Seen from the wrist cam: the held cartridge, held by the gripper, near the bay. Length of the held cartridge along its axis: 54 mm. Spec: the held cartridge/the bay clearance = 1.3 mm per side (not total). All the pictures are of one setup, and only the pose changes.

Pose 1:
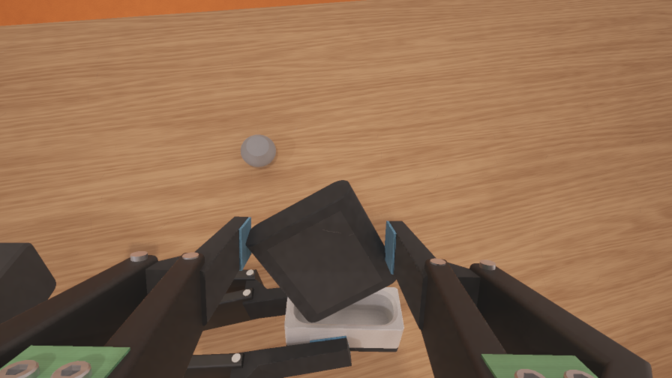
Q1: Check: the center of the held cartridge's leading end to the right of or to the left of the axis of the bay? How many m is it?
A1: right, 0.003 m
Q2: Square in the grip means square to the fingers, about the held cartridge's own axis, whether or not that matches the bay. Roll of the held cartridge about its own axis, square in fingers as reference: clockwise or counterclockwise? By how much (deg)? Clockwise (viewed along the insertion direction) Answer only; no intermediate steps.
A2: counterclockwise, 9°
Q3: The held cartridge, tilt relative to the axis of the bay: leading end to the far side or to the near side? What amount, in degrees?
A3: near side, 4°
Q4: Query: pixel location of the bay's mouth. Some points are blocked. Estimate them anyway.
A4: [344, 306]

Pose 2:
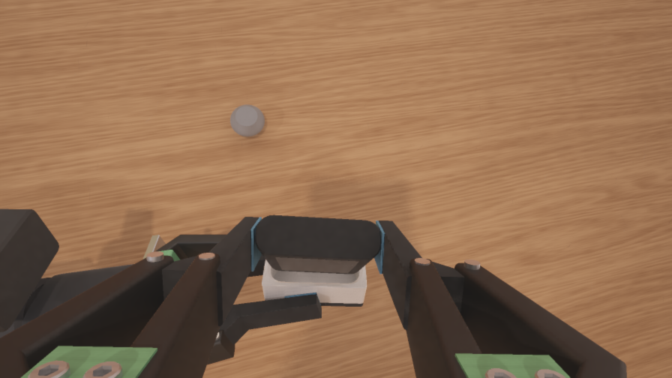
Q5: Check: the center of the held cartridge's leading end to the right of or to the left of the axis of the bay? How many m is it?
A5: 0.000 m
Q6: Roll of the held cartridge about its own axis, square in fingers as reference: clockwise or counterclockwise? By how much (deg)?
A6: clockwise, 1°
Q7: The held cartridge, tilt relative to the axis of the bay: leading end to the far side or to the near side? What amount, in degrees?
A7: far side, 27°
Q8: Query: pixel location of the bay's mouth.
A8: [315, 267]

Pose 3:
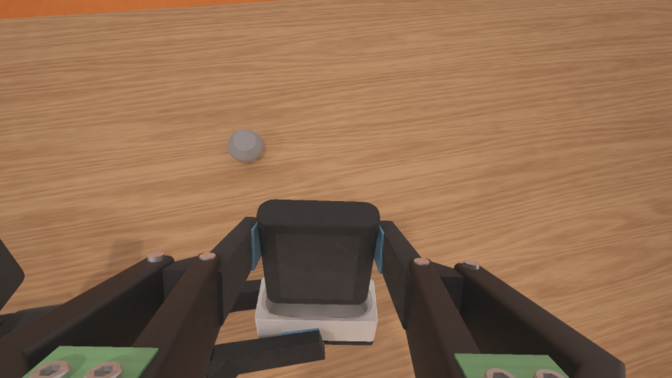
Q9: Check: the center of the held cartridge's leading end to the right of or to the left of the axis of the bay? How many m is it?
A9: 0.000 m
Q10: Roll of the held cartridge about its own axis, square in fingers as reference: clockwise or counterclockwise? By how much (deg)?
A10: 0°
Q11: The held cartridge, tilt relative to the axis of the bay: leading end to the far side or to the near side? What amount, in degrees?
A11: 0°
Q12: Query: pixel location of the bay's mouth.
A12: [317, 298]

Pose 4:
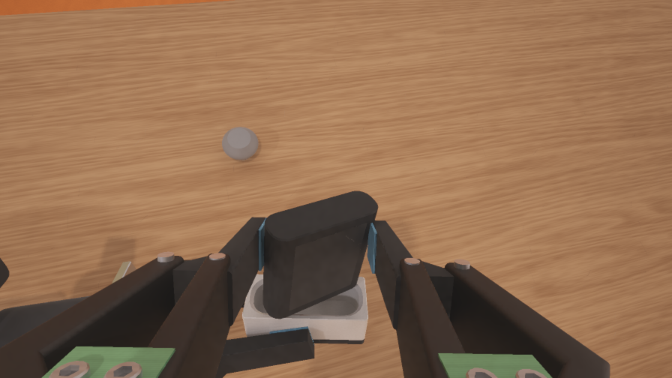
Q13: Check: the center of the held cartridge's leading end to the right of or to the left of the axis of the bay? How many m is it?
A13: right, 0.003 m
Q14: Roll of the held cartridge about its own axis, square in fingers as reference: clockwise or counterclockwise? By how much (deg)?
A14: counterclockwise, 31°
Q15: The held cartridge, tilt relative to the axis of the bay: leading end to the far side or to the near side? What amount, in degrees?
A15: 0°
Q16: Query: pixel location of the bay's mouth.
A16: [306, 295]

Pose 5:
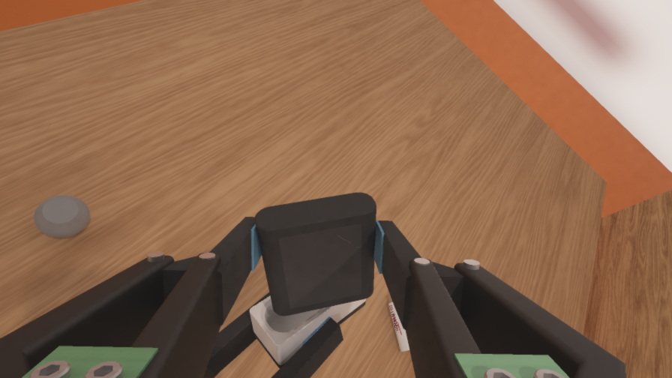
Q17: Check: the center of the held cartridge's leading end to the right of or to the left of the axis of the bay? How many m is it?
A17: right, 0.006 m
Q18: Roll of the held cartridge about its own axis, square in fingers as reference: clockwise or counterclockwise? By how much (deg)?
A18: counterclockwise, 13°
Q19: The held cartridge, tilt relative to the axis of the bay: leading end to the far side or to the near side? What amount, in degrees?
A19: near side, 4°
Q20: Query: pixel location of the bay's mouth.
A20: [311, 293]

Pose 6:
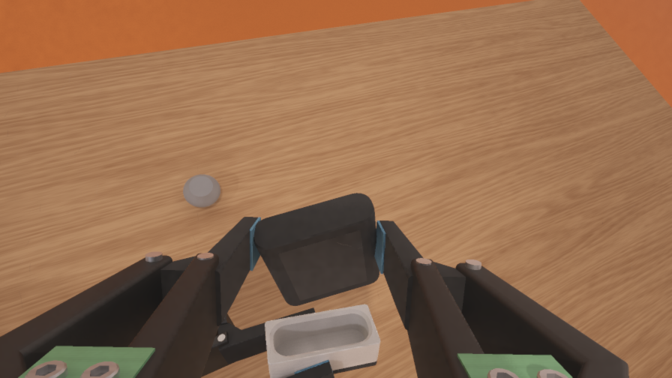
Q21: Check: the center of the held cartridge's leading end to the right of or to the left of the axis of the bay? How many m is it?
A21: right, 0.005 m
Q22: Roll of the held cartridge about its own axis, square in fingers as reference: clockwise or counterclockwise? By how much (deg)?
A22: counterclockwise, 14°
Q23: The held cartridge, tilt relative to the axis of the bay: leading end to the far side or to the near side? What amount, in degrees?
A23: far side, 14°
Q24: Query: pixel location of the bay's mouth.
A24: [321, 331]

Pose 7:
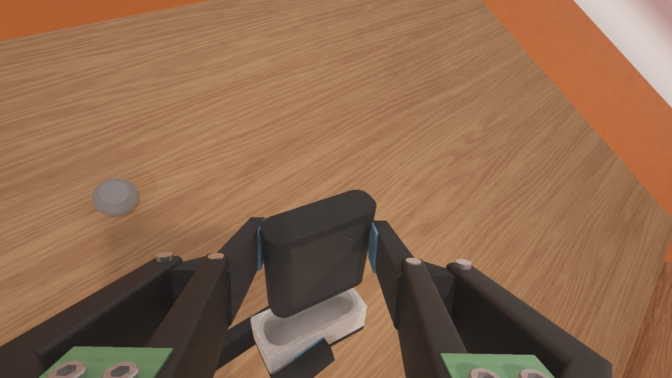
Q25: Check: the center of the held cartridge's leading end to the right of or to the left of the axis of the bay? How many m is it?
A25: right, 0.004 m
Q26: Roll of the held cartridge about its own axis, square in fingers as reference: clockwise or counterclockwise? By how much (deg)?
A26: counterclockwise, 29°
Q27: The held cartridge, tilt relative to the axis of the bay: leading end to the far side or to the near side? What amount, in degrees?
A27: far side, 2°
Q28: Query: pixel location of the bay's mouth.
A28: [310, 312]
